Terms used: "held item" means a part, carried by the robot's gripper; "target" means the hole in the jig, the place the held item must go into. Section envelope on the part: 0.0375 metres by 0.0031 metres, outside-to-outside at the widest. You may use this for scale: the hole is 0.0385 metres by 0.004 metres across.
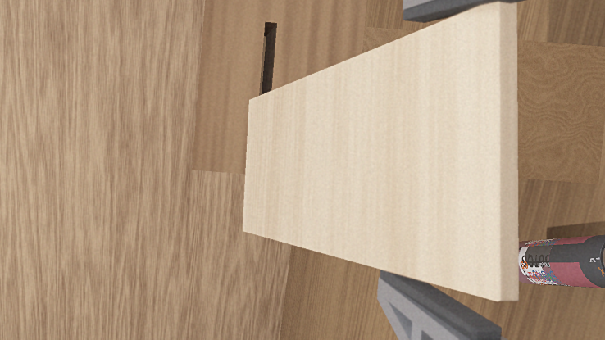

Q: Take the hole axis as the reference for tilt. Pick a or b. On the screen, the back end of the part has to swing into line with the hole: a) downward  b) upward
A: a
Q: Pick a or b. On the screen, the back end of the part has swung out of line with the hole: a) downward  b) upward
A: b
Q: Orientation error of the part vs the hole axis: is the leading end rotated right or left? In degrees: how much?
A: Left, 15°
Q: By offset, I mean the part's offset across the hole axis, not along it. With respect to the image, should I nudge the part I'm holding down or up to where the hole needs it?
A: up
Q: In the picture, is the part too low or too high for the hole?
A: It's too low in the picture.
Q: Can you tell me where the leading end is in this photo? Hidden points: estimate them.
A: (250, 164)
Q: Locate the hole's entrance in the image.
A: (266, 81)
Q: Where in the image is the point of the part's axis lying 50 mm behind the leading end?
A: (330, 159)
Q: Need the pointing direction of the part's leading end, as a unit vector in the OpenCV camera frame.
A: [-0.28, 0.10, 0.95]
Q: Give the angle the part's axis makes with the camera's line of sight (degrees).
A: 19°
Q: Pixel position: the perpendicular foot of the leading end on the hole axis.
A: (274, 78)
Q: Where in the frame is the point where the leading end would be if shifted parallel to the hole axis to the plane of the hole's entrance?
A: (246, 156)
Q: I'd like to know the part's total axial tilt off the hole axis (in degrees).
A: 17°
